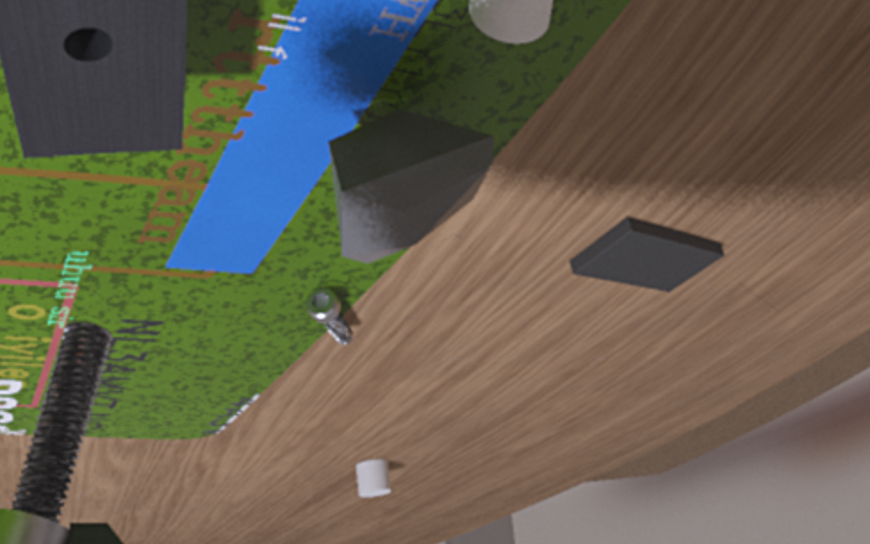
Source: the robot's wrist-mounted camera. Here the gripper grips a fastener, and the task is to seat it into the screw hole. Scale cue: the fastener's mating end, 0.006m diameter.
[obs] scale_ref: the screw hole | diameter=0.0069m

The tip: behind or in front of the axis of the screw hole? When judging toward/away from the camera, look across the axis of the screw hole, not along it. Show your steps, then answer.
Tip at (89, 330), screw hole at (88, 45)
Gap along the axis ≈ 38.9 mm
Pushed straight in, it lands at (82, 86)
Its miss has a component of 41.1 px away from the viewer
Scale that way ≈ 4.76 px/mm
Offset = 41.1 / 4.76 = 8.6 mm
Final answer: behind
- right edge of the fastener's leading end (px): (112, 336)
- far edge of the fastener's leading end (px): (89, 340)
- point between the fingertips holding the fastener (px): (27, 535)
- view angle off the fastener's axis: 66 deg
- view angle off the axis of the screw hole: 45 deg
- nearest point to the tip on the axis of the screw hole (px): (97, 298)
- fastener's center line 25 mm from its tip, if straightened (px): (91, 537)
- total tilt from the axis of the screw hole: 16 deg
